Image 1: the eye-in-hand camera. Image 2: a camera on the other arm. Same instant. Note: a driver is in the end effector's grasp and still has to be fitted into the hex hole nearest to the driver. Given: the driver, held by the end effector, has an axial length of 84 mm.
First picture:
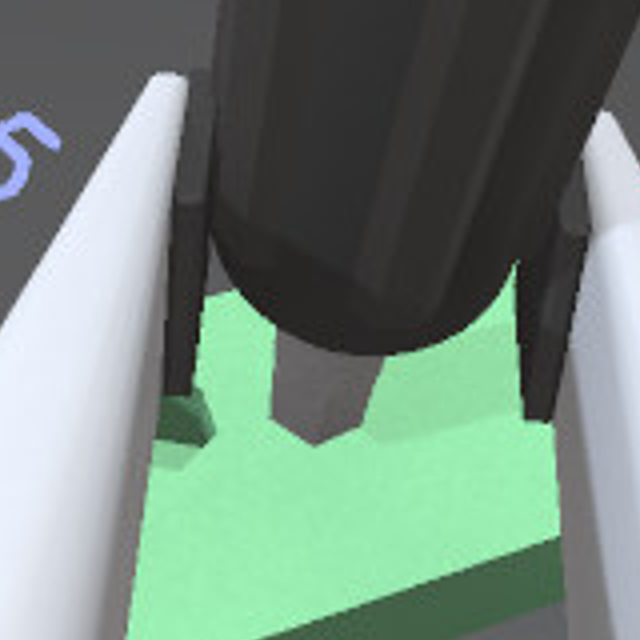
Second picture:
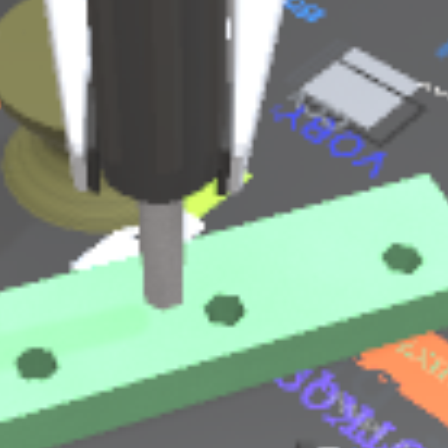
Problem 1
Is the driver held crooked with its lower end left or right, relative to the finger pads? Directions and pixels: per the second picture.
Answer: right
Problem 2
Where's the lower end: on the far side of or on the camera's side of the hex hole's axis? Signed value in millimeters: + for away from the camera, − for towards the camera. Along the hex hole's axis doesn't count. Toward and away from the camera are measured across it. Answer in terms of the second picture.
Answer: -1.8
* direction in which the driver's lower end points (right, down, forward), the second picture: [0.07, 0.69, 0.72]
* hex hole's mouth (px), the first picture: (163, 424)
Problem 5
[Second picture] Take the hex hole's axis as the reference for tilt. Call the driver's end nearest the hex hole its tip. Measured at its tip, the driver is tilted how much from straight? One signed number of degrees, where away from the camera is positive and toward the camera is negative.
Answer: -7°
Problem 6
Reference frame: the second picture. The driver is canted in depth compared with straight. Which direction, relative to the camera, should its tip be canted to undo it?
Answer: Away from the camera
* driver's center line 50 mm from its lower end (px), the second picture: (157, 85)
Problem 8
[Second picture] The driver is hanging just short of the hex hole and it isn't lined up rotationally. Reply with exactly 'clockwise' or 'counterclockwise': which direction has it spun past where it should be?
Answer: clockwise
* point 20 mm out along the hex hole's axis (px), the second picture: (233, 243)
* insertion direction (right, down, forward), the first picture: [-0.09, 0.66, 0.75]
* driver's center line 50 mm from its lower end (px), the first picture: (400, 83)
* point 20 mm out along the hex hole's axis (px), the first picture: (159, 293)
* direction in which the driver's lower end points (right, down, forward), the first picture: [-0.15, 0.55, 0.82]
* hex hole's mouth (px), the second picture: (224, 309)
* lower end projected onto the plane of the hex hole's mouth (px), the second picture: (163, 310)
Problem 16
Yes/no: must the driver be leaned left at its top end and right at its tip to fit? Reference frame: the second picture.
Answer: no
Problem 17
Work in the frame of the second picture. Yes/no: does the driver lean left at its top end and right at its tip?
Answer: yes
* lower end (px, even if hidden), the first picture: (316, 399)
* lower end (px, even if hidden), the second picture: (164, 298)
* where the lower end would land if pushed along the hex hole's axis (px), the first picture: (314, 423)
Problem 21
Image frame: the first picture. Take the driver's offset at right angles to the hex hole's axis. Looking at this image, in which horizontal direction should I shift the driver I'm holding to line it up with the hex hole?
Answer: To the left.
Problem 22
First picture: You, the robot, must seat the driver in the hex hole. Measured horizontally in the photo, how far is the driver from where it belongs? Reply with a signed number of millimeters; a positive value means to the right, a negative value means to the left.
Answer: +12.5 mm
